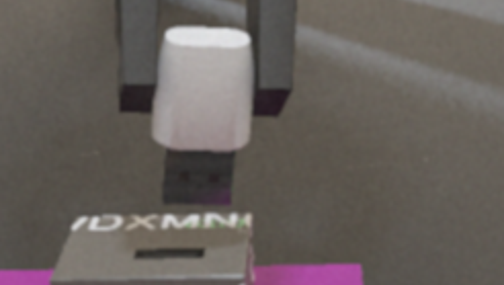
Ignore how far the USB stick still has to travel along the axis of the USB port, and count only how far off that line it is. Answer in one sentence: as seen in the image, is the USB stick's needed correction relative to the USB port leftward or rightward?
Its needed correction is leftward.

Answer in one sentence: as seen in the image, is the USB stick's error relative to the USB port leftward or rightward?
Its error is rightward.

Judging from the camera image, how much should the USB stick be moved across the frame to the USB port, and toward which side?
5.2 mm toward the left

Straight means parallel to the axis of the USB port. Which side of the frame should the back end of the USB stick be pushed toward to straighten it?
Left

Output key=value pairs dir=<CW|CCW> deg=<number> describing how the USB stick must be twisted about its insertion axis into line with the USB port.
dir=CW deg=7.5

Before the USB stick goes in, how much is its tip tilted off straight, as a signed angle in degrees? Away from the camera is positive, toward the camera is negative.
+9.6°

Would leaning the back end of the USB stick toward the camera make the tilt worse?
Yes

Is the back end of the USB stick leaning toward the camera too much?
Yes
